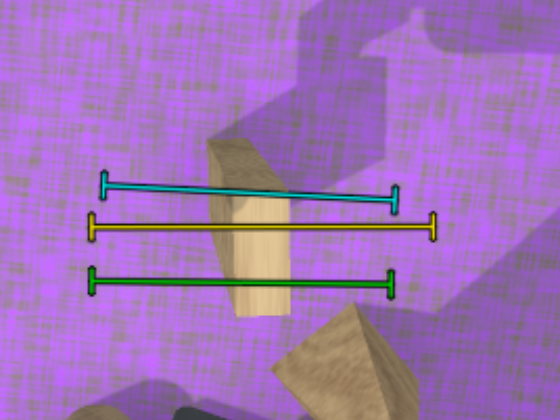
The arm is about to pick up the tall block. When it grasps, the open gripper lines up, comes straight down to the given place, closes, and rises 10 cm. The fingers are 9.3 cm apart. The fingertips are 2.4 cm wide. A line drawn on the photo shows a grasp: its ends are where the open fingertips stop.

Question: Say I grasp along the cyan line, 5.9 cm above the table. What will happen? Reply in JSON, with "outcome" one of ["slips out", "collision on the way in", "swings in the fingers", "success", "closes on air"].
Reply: {"outcome": "success"}
